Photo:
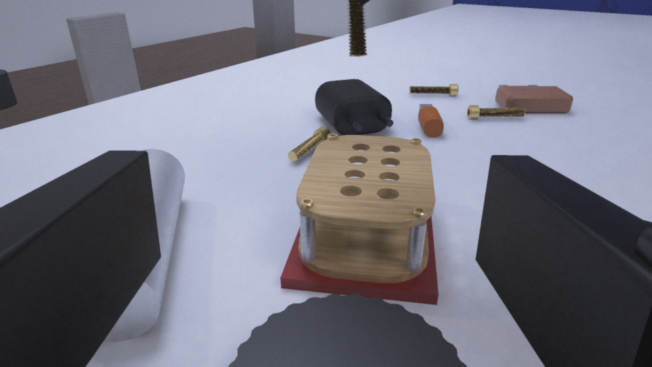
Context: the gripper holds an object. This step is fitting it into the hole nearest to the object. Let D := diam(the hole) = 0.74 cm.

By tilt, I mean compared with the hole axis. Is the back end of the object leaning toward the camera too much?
No
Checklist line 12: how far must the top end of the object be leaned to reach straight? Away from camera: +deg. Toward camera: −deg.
-6°
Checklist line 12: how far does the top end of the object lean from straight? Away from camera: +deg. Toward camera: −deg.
6°
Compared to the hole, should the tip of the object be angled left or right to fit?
Left.
